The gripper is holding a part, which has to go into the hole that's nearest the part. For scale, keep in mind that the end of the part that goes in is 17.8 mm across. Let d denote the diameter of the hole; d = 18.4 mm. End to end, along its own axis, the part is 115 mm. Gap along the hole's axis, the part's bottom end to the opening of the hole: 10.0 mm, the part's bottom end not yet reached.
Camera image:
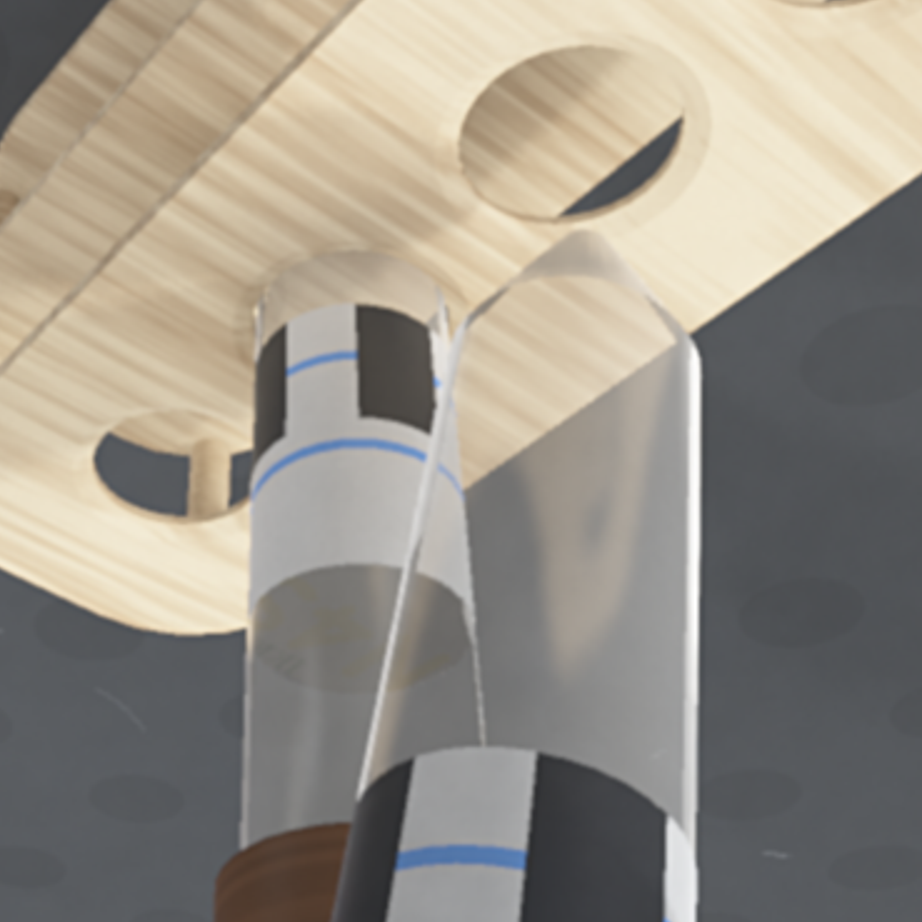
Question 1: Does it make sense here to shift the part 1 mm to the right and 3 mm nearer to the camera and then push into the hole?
No. Swing the part's rear end 9.0 degrees to the right and 8.9 degrees further from the camera, pivoting on its tip. Then make that move, and slide it straight in.
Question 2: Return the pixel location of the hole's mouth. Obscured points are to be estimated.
[570, 147]
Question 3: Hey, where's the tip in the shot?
[583, 252]
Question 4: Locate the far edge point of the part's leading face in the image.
[587, 274]
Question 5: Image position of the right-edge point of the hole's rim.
[685, 121]
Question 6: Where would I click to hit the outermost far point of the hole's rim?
[586, 228]
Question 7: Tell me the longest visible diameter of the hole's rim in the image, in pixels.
230 px
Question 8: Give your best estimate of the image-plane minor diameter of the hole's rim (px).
173 px
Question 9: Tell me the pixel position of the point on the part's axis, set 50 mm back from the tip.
[529, 747]
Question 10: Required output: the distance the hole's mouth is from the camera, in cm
13.5 cm
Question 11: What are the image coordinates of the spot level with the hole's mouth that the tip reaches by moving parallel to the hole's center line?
[569, 174]
